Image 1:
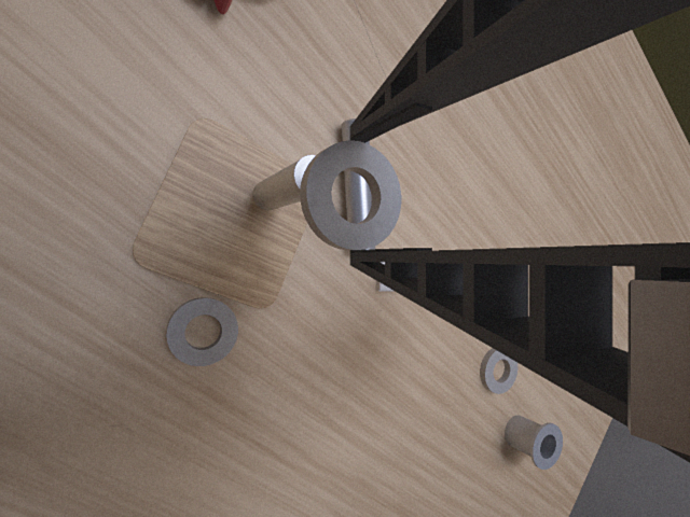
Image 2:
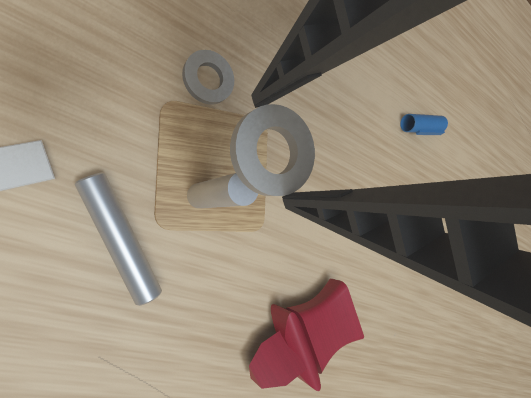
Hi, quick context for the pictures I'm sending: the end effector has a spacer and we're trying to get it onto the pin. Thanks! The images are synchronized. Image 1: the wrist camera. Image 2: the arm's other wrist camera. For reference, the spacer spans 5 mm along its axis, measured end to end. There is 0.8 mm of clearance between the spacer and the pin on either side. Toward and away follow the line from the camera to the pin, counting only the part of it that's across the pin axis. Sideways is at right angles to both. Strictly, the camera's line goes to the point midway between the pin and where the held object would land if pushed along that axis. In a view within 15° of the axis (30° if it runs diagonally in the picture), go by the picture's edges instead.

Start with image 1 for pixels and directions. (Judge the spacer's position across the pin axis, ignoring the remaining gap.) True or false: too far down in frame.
True

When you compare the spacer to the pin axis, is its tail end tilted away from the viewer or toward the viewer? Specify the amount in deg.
2 degrees away

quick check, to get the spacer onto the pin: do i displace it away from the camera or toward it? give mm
away from the camera, 4.8 mm

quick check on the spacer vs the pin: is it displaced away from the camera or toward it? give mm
toward the camera, 4.8 mm
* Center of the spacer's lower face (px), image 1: [348, 197]
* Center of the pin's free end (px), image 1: [313, 175]
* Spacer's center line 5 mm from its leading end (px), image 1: [356, 195]
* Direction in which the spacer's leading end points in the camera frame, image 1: [-0.48, 0.00, 0.88]
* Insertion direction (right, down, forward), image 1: [-0.45, -0.02, 0.89]
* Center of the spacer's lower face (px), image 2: [270, 152]
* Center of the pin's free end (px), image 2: [243, 188]
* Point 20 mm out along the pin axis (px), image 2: [265, 185]
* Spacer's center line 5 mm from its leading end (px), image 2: [277, 150]
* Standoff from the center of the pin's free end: 29.9 mm
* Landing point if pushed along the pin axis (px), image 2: [236, 163]
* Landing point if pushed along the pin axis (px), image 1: [311, 206]
